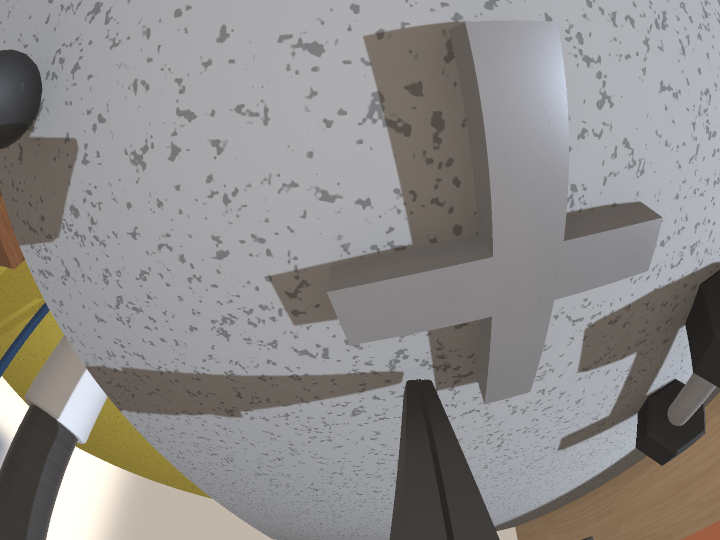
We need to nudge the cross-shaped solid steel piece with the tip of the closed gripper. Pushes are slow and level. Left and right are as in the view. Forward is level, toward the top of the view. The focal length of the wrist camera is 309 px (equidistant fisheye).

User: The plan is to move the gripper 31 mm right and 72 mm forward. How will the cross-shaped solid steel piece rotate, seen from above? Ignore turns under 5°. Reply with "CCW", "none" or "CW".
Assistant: none

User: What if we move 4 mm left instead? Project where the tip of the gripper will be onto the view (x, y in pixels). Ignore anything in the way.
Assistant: [408, 385]
